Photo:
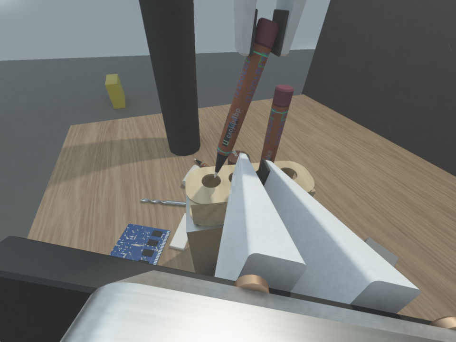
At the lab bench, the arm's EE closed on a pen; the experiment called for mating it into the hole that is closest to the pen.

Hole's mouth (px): (211, 180)
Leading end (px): (214, 177)
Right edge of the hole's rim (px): (220, 180)
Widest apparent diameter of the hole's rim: 19 px
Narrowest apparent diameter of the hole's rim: 14 px
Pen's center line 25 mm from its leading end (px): (223, 151)
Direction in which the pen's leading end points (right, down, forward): [-0.30, 0.76, 0.58]
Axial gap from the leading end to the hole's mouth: 4.9 mm
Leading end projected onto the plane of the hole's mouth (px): (214, 181)
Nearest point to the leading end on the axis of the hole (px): (211, 176)
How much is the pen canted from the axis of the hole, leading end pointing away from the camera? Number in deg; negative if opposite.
-4.3
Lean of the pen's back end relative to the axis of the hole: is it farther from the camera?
Yes
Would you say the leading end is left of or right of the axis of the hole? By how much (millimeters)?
2.8 mm right
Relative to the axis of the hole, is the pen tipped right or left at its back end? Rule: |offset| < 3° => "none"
Right
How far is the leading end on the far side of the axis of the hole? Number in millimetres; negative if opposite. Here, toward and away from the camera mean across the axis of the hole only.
-1.1
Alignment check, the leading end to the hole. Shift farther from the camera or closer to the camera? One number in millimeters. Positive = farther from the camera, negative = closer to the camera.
1.1
